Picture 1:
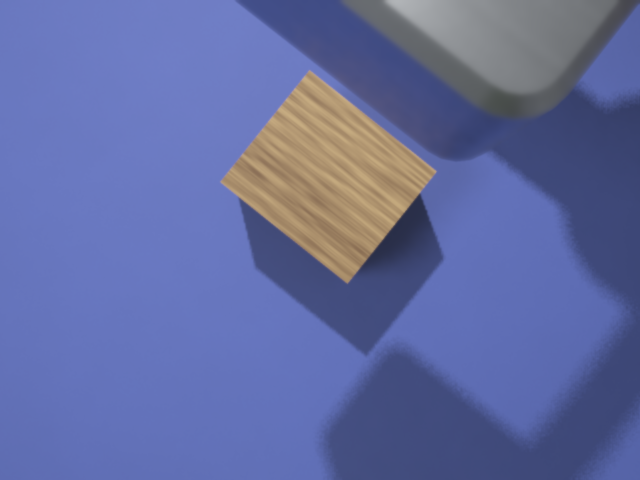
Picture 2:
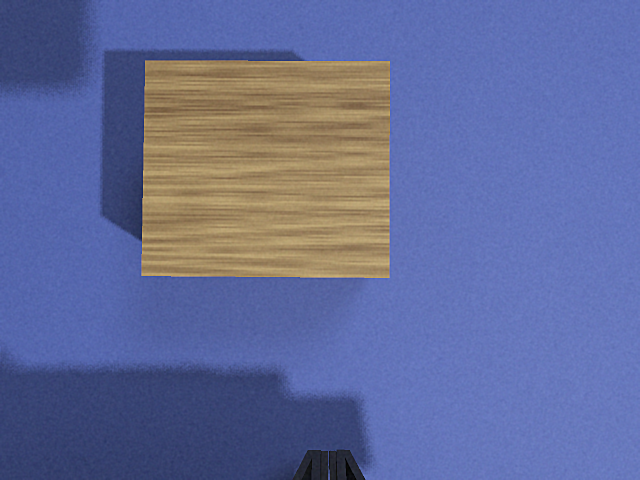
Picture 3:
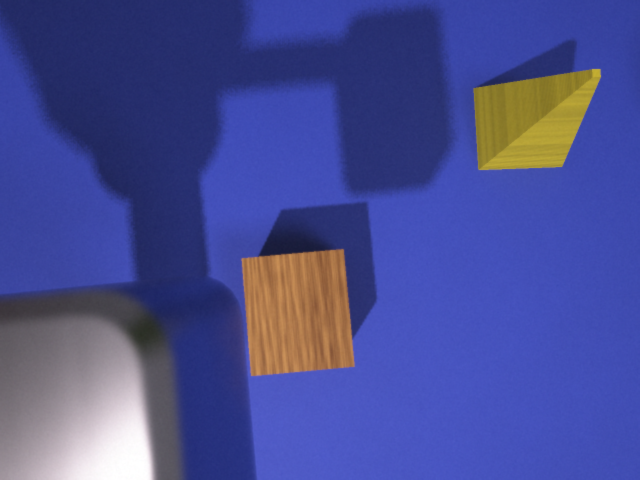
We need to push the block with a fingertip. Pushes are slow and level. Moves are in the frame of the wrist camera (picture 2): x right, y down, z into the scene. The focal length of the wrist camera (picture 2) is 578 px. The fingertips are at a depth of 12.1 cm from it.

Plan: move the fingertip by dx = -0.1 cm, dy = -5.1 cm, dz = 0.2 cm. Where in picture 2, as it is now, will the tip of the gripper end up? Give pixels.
[325, 216]

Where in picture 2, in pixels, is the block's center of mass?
[275, 182]

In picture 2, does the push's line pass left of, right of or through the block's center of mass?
Right of it

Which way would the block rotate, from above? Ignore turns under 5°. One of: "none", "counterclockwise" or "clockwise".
counterclockwise

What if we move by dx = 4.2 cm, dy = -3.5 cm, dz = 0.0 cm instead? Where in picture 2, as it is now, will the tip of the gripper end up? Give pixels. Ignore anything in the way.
[527, 288]
